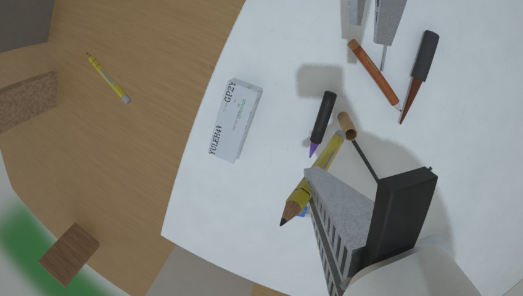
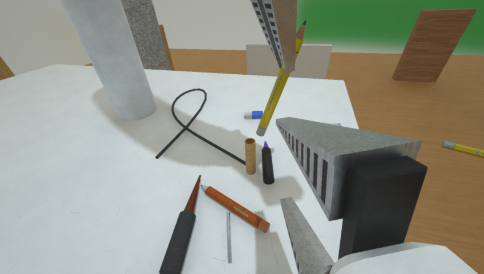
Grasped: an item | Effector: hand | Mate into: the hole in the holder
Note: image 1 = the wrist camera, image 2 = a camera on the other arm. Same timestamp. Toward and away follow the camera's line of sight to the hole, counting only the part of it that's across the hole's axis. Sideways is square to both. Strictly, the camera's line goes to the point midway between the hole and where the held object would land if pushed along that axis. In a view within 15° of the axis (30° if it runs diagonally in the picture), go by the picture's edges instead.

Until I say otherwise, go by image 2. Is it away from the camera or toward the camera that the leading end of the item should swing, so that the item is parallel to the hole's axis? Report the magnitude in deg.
away, 5°

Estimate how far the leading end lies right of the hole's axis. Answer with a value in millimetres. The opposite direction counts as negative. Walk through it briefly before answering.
Leading end at (259, 134), hole at (250, 141)
Gap along the axis ≈ 9.5 mm
Pushed straight in, it lands at (259, 140)
Its miss has a component of 9.6 px right
Scale that way ≈ 0.84 px/mm
Offset = 9.6 / 0.84 = 11.4 mm
So: 11.4

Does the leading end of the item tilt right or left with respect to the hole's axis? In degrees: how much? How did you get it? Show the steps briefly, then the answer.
Leading end at (259, 134)
50 mm back along its center line: (275, 94)
If it were straight, that would be at (260, 94)
The difference has a component of 16.0 px right
At about 1.0 px/mm, that's 16.0 / 1.0 = 16.0 mm
Its rear end leans asin(16.0 / 50) = 19° that way, so its leading end points left
So: left, 19°

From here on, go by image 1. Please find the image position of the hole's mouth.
(350, 134)

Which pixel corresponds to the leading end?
(340, 135)

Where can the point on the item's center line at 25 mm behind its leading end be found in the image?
(333, 146)

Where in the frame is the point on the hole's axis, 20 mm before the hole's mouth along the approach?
(354, 143)

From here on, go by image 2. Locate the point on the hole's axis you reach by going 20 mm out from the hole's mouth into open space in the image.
(249, 127)

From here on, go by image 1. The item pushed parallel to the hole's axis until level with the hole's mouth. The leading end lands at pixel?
(339, 131)

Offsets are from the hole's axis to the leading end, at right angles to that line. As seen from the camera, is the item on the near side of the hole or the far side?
near

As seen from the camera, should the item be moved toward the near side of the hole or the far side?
far
